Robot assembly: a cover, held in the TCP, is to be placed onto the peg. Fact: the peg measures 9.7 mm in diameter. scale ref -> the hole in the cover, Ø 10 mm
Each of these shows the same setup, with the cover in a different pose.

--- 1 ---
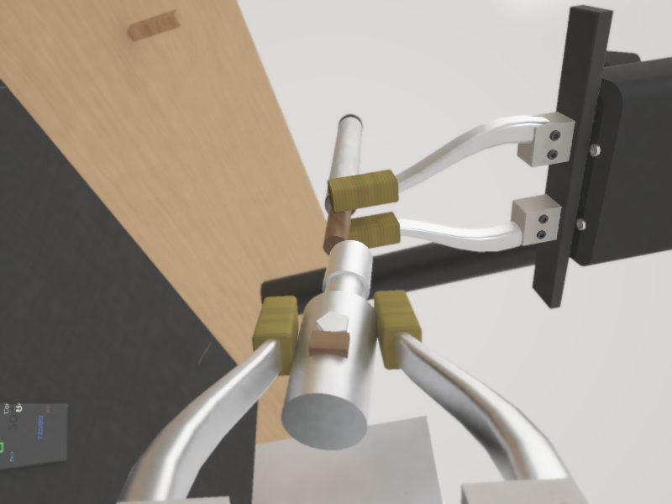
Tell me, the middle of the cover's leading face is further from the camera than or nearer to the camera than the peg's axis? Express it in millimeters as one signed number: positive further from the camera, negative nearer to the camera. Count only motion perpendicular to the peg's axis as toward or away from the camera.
-1.0
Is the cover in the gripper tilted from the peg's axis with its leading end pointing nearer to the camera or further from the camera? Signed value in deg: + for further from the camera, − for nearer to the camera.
0
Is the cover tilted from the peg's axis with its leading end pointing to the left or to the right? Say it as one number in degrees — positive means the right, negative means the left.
3

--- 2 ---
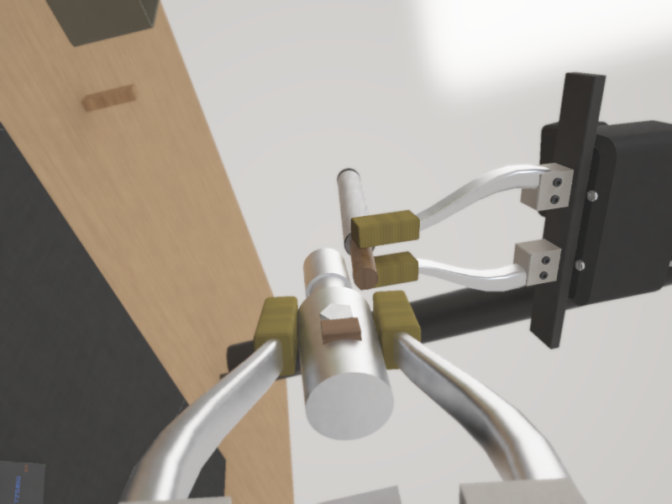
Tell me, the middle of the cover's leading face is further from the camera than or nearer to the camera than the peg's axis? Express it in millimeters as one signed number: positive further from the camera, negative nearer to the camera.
-10.4
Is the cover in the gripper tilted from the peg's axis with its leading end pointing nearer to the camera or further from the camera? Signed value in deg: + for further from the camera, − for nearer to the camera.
-1
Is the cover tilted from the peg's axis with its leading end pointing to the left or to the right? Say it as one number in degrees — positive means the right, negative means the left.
-4
